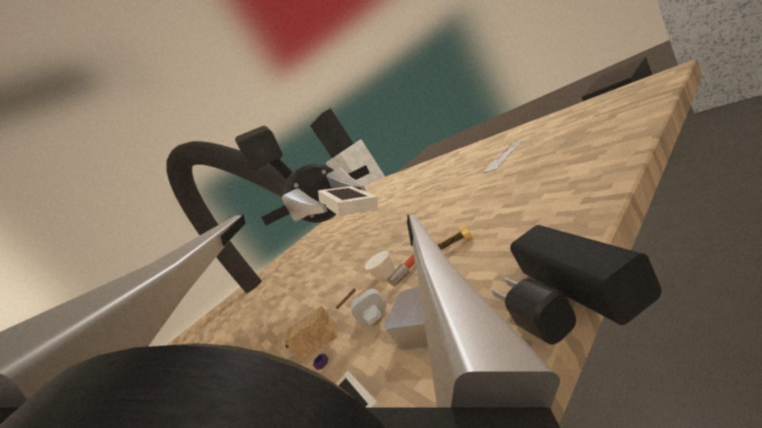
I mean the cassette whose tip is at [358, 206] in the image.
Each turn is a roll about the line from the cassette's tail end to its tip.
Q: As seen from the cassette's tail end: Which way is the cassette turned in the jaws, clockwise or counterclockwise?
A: Counterclockwise
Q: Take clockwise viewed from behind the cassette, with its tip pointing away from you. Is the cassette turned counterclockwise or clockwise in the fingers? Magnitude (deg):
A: Counterclockwise, 19.2°
